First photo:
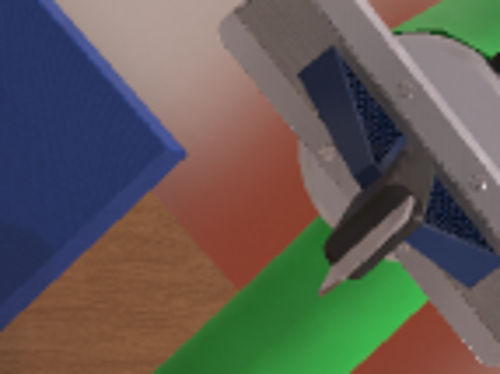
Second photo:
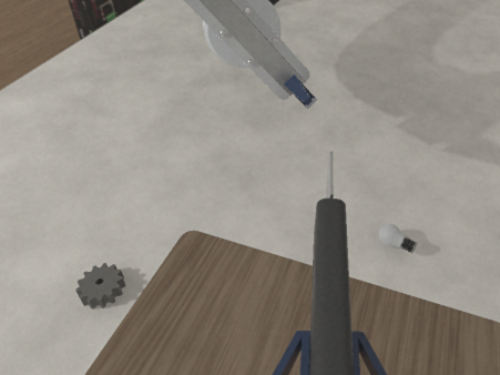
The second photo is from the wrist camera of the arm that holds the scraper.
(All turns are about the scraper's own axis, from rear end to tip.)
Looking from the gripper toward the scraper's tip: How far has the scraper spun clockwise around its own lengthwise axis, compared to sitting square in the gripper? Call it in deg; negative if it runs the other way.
4
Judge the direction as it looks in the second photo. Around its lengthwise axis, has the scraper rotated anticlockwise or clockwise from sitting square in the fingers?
Clockwise
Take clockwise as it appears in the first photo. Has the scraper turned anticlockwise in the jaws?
Yes
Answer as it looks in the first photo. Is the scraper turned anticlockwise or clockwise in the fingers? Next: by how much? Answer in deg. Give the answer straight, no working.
Anticlockwise, 4 degrees
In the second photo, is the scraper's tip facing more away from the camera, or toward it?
Away
